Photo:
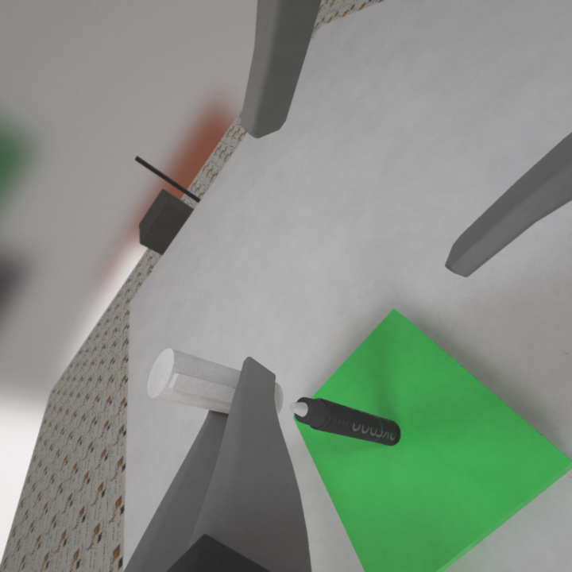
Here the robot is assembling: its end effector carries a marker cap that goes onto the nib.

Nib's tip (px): x=292, y=406
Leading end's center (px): x=270, y=401
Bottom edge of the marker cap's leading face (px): x=265, y=421
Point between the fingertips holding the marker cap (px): x=245, y=383
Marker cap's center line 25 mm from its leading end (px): x=228, y=390
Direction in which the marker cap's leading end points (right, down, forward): [0.69, 0.42, 0.59]
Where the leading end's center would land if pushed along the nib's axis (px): x=288, y=406
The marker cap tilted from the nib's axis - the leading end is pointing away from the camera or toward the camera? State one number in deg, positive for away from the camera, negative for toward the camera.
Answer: 0
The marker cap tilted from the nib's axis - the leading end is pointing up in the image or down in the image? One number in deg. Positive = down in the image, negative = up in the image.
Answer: 0
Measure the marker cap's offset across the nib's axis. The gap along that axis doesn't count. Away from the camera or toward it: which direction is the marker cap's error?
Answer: Away from the camera.
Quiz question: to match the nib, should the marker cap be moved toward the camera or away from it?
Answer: Toward it
